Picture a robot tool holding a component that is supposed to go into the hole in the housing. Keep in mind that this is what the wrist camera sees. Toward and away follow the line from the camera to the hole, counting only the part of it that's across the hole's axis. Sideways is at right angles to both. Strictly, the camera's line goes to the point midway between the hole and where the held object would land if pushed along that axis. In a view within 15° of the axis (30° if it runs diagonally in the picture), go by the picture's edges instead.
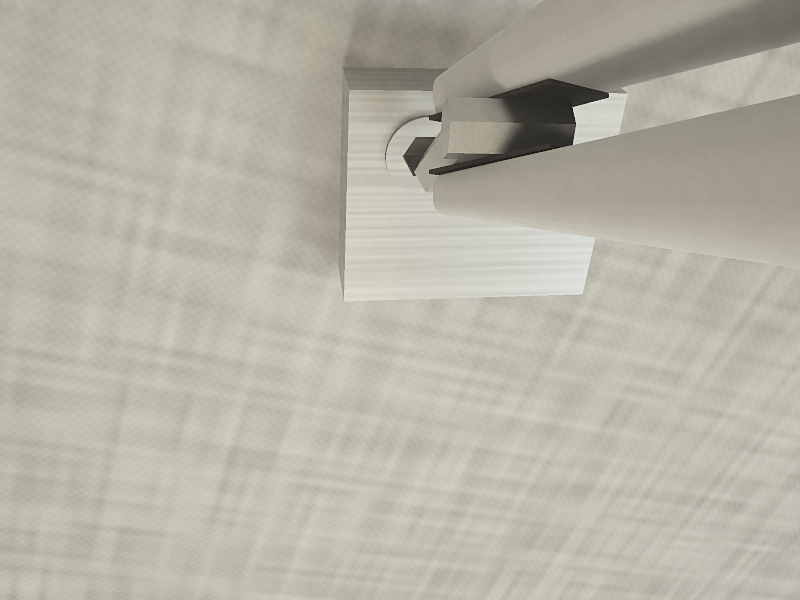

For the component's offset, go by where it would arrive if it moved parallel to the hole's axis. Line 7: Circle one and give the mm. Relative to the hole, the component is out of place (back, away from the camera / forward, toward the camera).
Forward, toward the camera, 1.2 mm

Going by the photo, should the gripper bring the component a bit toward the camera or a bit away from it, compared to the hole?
A bit away from the camera, 1.2 mm.

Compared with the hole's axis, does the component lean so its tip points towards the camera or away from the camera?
away
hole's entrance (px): (426, 156)
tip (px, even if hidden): (437, 172)
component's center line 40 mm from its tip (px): (474, 130)
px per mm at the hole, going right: 4.5
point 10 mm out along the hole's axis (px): (434, 174)

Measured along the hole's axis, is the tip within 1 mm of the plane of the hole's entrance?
no
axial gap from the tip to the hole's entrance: 12.1 mm
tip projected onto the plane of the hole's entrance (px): (426, 150)
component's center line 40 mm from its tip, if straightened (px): (482, 271)
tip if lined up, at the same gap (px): (436, 179)
